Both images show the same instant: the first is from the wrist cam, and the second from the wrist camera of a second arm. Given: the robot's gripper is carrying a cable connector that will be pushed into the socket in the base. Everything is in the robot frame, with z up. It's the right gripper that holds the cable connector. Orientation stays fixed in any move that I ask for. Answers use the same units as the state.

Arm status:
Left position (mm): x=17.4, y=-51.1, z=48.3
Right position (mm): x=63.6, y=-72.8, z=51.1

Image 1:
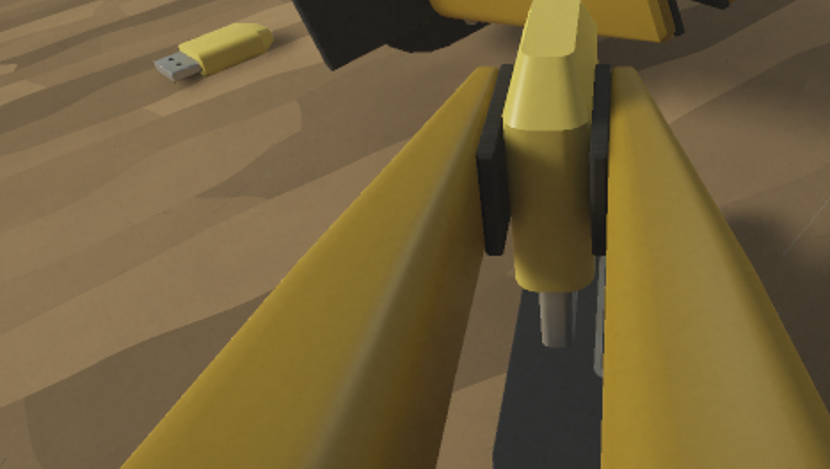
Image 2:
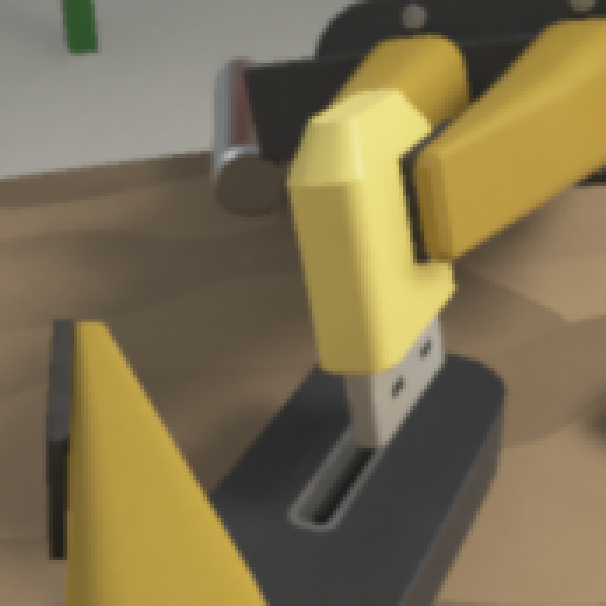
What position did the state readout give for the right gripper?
x=63.6, y=-72.8, z=51.1

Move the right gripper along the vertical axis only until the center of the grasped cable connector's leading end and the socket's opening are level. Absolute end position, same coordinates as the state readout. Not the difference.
x=63.6, y=-72.8, z=41.1

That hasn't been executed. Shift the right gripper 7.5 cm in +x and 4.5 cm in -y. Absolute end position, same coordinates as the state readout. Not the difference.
x=138.6, y=-117.8, z=51.1
